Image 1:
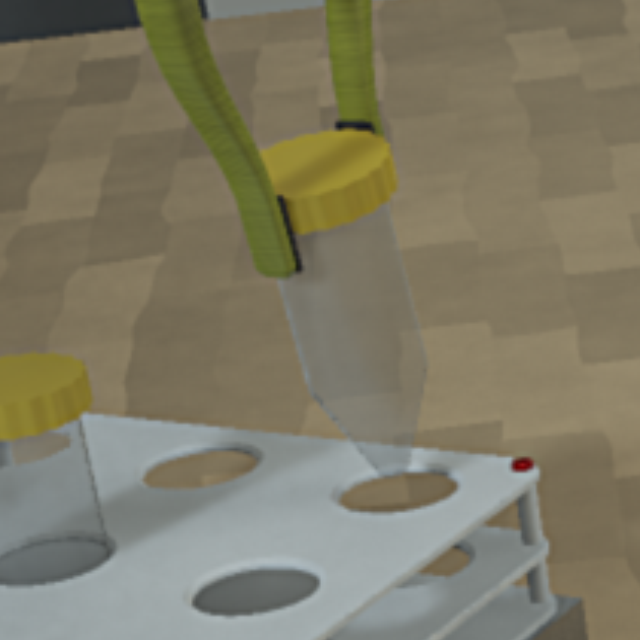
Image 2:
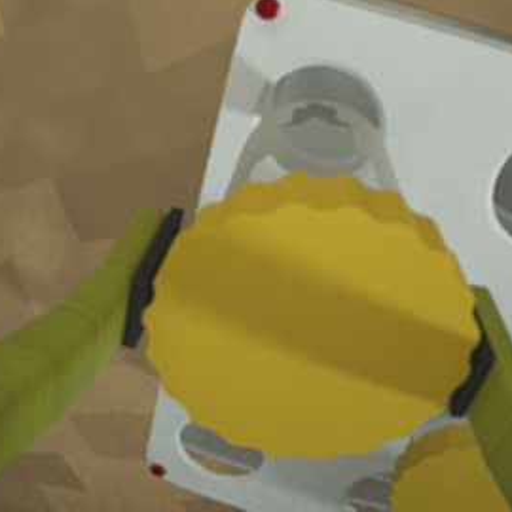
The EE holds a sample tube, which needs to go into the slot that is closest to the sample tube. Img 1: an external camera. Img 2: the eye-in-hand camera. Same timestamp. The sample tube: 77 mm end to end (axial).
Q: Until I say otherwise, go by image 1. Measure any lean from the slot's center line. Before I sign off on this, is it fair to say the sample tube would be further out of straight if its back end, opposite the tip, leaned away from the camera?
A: No
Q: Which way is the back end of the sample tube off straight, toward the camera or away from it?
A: Toward the camera, by 7.6°.
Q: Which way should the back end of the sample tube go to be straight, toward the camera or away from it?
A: Away from the camera, by 7.6°.
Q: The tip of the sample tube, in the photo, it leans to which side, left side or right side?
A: right
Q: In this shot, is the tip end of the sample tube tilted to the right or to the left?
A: It's tilted to the right.
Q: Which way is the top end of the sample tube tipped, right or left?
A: It's tipped left.
